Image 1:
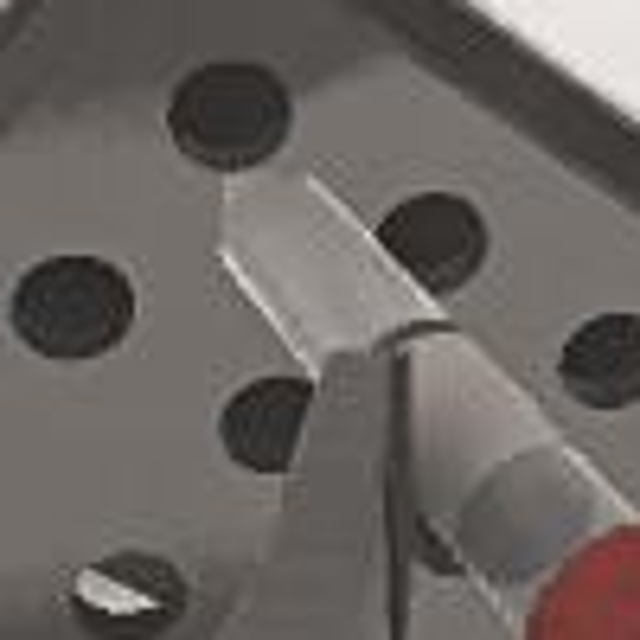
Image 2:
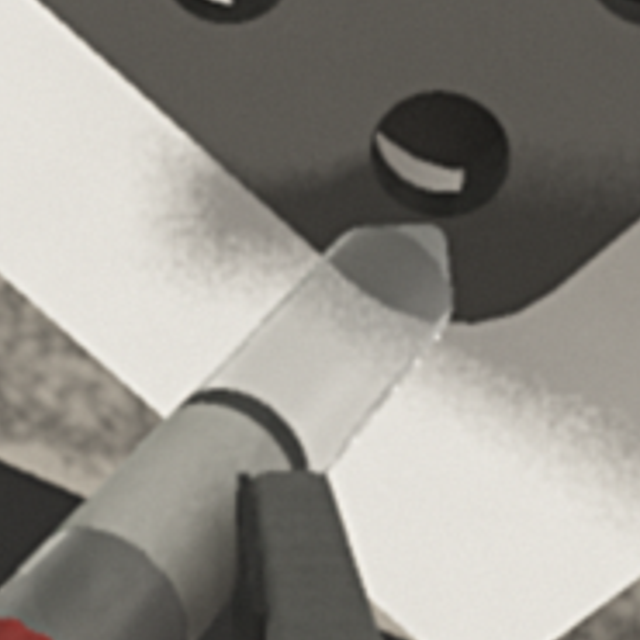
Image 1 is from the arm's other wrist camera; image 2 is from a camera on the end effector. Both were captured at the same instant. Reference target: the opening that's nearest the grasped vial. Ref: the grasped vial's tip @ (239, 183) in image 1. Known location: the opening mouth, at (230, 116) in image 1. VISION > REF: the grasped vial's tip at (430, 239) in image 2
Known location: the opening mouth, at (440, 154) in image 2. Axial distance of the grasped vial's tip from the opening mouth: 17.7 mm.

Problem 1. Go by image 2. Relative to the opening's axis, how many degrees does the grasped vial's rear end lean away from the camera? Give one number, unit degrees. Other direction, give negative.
2
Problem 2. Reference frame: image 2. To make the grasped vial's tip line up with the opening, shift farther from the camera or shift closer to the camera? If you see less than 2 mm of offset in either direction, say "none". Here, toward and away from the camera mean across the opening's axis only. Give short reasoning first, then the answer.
Image 2: tip at (430, 239), opening at (440, 154)
Image 1: tip at (239, 183), opening at (230, 116)
Let g be the gap along the axis, d the offset away from image 2's camera, and s the offset to the right in image 2
s ≈ 0.3 mm
In image 2 it looks 8.0 mm out along the axis: 0.42 g + 0.91 d = 8.0
In image 1 it looks 7.0 mm out along the axis: 0.43 g - 0.89 d - 0.14 s = 7.0
Solving: g = 17.7 mm, d = 0.6 mm
Answer: none
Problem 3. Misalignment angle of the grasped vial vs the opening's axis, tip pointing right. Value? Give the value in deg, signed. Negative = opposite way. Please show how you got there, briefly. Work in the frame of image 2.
Tip at (430, 239)
50 mm back along its center line: (190, 512)
If it were straight, that would be at (382, 550)
The difference has a component of 197.4 px left
At about 13.79 px/mm, that's 197.4 / 13.79 = 14.3 mm
Its rear end leans asin(14.3 / 50) = 17° that way, so its tip points right
Answer: 17
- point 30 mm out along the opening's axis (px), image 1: (250, 248)
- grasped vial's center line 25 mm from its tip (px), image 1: (334, 293)
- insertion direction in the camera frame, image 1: [-0.21, -0.36, 0.91]
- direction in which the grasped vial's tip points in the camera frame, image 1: [-0.49, -0.31, 0.82]
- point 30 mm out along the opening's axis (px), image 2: (418, 295)
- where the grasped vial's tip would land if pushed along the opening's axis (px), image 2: (442, 161)
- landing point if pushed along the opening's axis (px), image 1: (228, 111)
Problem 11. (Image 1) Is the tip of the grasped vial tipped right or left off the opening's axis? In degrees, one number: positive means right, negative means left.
-17
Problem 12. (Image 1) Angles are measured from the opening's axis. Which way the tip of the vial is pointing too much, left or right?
It points too much to the left.
